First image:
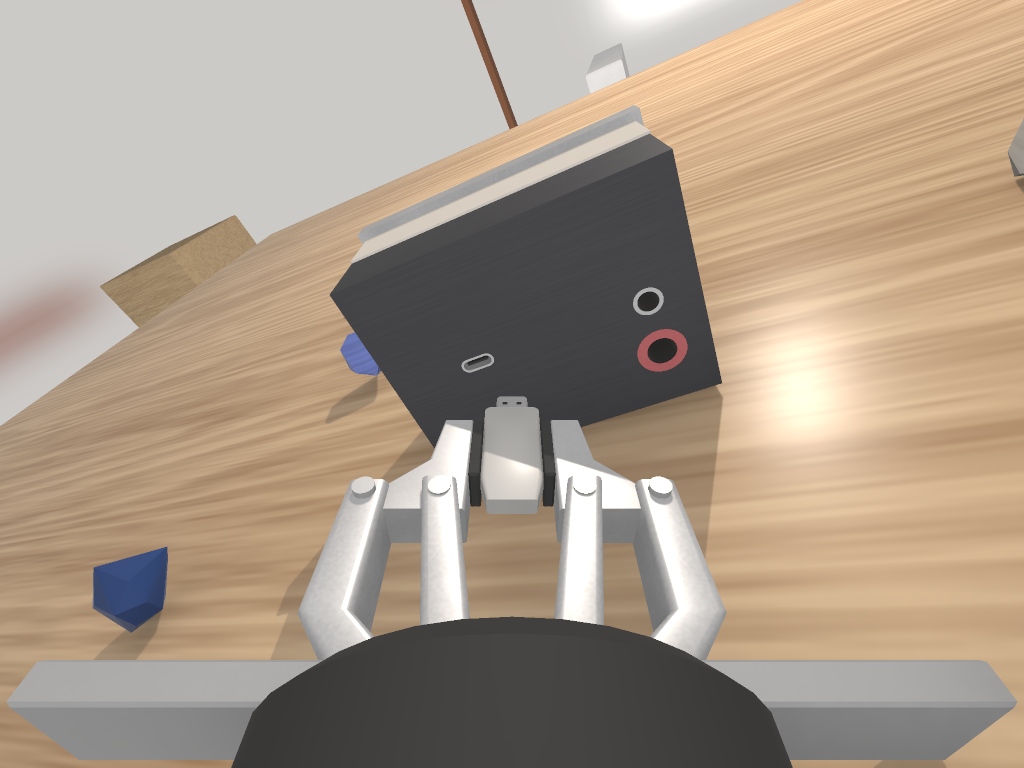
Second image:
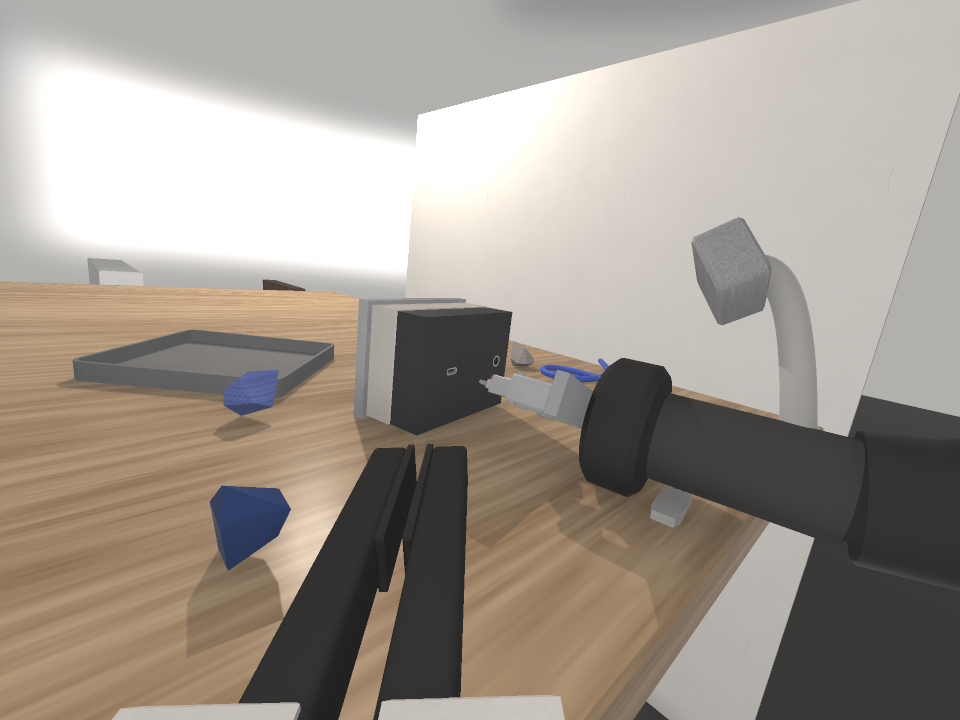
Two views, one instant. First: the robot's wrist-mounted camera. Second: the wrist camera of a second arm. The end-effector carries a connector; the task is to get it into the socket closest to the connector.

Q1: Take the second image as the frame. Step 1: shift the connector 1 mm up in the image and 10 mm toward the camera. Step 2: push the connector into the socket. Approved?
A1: Not yet. Twist the connector 23° counterclockwise, as seen from its tail end. Then make that move, and guide it straight in.

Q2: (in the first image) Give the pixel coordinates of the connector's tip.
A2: (511, 399)

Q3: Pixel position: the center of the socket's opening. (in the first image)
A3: (477, 363)

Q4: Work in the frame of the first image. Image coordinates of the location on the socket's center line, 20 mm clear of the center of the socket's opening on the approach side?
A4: (473, 402)

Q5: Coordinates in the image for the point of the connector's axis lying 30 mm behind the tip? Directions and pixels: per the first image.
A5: (511, 479)

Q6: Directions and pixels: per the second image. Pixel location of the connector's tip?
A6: (482, 382)

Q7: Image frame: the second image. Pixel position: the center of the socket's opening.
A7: (451, 371)

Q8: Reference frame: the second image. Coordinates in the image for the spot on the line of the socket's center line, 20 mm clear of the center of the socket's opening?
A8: (477, 378)

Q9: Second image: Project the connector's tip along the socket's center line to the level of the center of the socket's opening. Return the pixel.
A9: (460, 375)

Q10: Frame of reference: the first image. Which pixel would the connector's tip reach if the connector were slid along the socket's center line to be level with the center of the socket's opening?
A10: (511, 364)

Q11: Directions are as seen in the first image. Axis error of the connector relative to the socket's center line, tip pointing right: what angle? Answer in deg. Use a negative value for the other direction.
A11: 0
